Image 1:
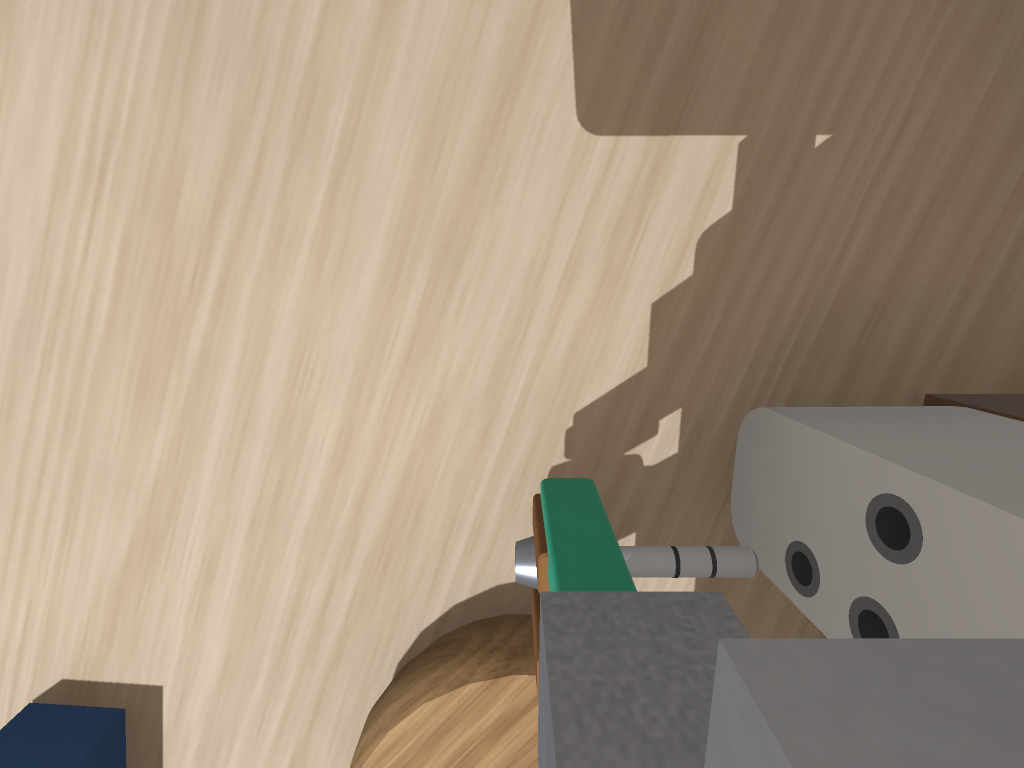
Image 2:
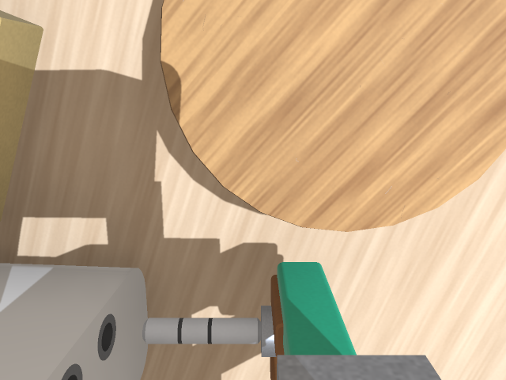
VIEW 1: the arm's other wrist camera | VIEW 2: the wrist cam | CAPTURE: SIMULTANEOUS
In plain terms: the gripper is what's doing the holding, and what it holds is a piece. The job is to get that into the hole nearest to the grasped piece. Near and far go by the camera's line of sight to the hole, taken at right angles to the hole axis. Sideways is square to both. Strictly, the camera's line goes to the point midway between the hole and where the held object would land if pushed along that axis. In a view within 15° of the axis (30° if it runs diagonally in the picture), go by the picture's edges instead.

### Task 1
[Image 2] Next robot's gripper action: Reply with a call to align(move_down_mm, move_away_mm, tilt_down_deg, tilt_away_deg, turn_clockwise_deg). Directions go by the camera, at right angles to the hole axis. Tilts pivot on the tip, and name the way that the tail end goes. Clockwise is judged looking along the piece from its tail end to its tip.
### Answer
align(1.8, -2.5, 2, -3, 0)
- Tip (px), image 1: (753, 561)
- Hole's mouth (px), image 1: (801, 568)
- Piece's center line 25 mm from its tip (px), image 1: (635, 561)
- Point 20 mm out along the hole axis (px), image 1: (707, 571)
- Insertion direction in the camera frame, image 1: [1.00, 0.00, 0.06]
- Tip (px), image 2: (144, 330)
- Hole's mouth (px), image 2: (107, 336)
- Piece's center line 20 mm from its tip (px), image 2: (222, 330)
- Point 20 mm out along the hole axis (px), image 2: (185, 340)
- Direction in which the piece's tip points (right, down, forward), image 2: [-1.00, 0.00, 0.00]
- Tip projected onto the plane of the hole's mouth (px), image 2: (112, 329)
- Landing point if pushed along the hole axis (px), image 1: (792, 560)

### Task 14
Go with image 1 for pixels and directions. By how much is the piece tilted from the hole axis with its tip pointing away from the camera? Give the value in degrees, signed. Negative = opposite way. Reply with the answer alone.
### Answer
-3

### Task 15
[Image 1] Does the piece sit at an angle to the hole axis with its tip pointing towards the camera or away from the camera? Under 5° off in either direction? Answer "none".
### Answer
none

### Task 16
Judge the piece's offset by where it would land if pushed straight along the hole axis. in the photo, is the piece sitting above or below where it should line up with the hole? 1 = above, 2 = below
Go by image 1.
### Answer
1

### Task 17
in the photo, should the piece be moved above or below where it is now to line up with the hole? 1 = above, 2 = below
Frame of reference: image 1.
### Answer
2

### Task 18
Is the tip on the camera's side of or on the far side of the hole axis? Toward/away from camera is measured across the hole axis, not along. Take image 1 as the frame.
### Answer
Far side
